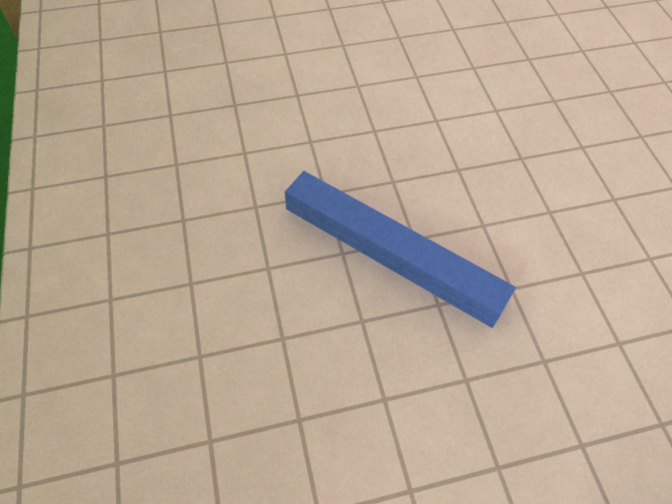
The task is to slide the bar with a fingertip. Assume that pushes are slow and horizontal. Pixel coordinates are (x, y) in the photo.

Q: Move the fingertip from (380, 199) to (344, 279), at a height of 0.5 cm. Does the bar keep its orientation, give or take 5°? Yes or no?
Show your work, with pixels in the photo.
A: In the photo, it goes mostly down.
The center of mass is at (393, 245). Projected to the push's height, it's at (392, 249).
The push's line passes left of the center of mass.
Pushing down, left of the center of mass, turns it counterclockwise.
Answer: No
